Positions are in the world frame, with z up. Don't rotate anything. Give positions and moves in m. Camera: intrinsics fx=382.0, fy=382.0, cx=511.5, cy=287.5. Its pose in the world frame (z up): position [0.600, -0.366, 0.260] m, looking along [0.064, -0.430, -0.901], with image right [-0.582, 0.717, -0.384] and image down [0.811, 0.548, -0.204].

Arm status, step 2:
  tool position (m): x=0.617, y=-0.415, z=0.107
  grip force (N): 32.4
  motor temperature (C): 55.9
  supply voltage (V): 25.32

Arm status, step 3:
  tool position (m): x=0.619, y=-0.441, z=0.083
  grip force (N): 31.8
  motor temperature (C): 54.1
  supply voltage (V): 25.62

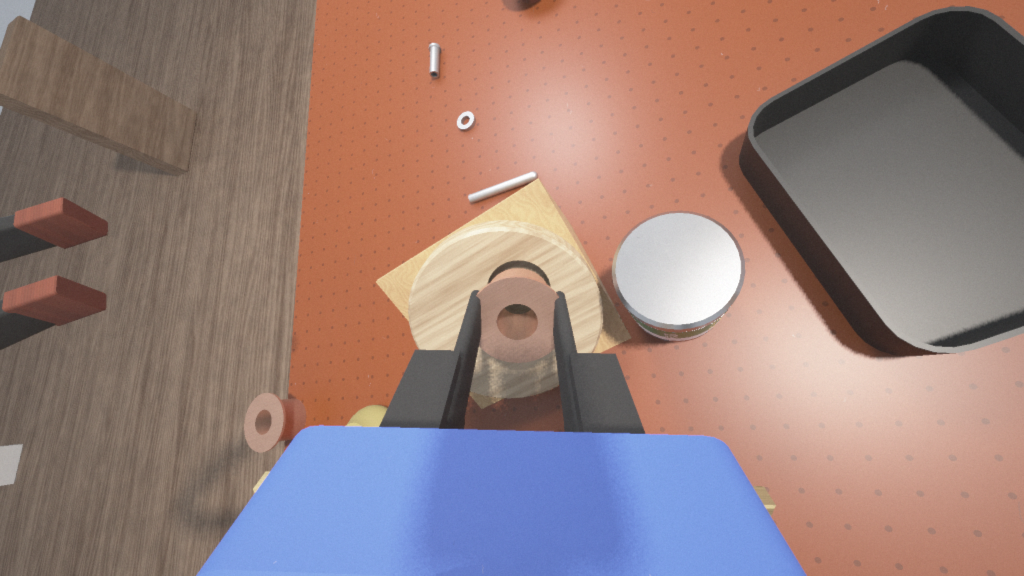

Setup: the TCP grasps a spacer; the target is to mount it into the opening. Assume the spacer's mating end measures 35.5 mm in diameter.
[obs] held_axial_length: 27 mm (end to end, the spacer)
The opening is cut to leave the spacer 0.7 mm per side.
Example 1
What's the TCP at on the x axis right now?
0.619
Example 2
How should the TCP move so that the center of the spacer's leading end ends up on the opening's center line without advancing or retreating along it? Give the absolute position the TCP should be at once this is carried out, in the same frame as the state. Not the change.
x=0.619, y=-0.441, z=0.083
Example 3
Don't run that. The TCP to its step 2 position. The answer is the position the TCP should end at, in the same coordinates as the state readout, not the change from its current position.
x=0.617, y=-0.415, z=0.107
